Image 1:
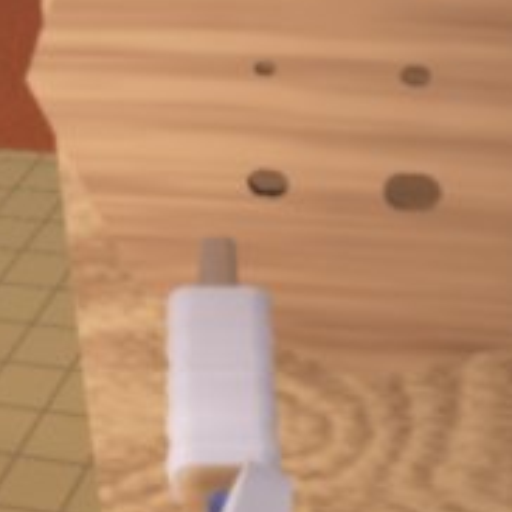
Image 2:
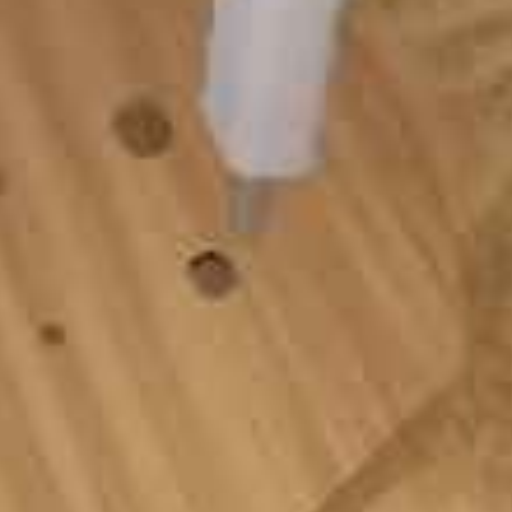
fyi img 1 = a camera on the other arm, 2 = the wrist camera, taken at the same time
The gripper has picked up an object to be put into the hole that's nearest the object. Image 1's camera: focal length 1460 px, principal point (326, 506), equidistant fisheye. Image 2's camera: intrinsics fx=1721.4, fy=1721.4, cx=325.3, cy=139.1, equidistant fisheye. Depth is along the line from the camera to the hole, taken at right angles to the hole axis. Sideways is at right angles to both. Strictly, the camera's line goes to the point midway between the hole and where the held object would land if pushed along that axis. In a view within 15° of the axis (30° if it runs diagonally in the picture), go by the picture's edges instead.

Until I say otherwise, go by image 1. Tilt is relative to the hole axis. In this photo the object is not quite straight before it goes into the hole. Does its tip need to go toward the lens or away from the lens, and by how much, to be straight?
Away from the lens, 8°
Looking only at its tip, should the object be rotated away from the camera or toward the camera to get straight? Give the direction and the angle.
Away from the camera, 8°
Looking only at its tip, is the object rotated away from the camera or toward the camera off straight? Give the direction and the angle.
Toward the camera, 8°
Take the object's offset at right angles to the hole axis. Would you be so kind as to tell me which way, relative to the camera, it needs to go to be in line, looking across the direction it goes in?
Toward the camera
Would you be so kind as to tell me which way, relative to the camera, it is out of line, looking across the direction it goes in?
Away from the camera
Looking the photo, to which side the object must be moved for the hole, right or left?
Right
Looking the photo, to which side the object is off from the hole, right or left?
Left
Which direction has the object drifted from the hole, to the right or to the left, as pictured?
It has drifted to the left.
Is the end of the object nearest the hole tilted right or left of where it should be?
left
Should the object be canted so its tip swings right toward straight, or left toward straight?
Right
